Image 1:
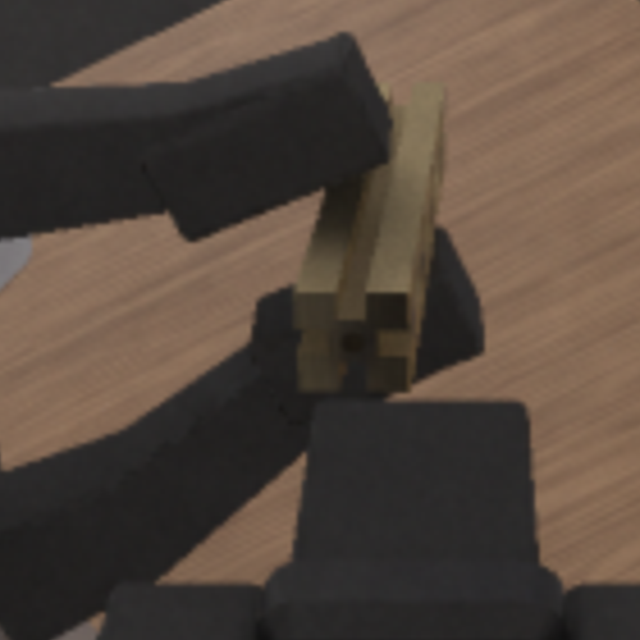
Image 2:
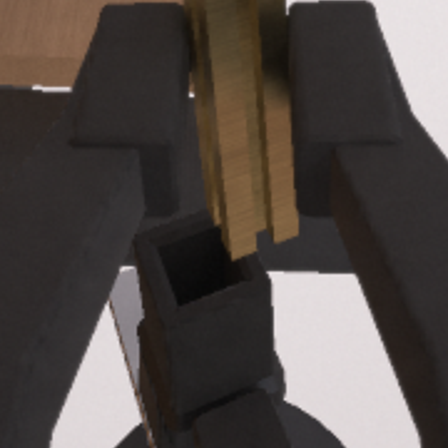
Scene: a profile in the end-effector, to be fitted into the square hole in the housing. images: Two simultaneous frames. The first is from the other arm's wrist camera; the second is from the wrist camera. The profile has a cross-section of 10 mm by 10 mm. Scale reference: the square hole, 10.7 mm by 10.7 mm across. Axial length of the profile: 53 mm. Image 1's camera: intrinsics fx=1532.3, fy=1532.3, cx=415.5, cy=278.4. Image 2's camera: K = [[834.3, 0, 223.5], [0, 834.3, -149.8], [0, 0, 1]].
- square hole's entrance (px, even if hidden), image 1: [422, 486]
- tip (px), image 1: [352, 342]
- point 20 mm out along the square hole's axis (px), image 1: [426, 362]
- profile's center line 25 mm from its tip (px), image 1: [380, 221]
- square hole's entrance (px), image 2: [199, 259]
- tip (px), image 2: [251, 220]
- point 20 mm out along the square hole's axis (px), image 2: [190, 165]
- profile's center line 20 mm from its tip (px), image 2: [242, 109]
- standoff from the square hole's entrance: 12.6 mm
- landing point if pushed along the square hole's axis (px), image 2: [254, 278]
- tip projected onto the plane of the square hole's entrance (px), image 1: [342, 421]

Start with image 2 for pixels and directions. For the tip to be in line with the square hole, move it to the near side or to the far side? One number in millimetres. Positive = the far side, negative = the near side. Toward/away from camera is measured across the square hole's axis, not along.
4.1

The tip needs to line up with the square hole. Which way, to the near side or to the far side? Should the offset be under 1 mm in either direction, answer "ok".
far side

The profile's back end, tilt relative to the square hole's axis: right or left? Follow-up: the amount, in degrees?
left, 1°

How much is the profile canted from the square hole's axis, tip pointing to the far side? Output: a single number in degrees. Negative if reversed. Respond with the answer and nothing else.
-3

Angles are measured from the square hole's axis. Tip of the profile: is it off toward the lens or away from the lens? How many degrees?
Toward the lens, 3°

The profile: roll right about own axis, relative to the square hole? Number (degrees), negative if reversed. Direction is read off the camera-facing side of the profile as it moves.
0

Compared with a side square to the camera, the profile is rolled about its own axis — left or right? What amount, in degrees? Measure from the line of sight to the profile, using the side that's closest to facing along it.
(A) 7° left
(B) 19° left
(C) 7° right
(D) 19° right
D

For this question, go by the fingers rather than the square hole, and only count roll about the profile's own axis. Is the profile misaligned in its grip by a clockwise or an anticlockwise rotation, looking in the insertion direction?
Anticlockwise

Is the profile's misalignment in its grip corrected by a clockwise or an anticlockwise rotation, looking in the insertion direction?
Clockwise

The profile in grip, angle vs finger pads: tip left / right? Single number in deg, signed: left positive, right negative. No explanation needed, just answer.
-2
